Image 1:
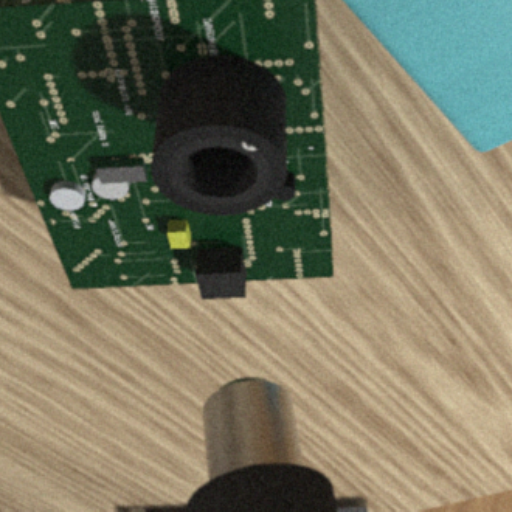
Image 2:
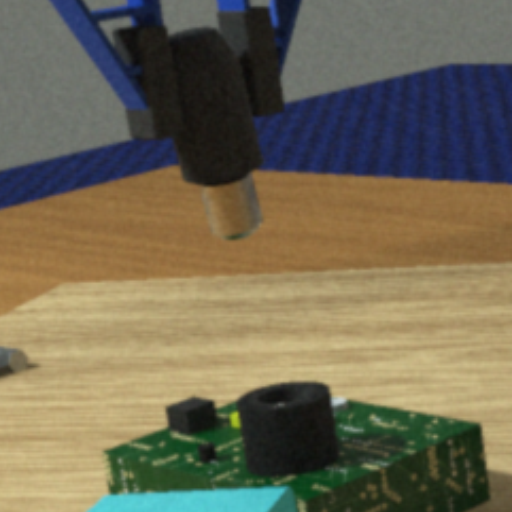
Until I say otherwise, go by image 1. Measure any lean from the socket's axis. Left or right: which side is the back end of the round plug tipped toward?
Right
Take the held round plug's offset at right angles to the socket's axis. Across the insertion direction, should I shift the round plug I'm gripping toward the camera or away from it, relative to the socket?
I should shift it away from the camera.
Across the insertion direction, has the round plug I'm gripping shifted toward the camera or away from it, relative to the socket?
It has shifted toward the camera.
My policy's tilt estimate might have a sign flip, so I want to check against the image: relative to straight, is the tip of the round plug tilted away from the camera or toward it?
The tip is tilted away from the camera.
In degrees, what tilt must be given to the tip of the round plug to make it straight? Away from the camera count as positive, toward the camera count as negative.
-5°
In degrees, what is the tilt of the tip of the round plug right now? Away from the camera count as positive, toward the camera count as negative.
+5°
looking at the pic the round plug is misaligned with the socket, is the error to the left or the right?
to the right
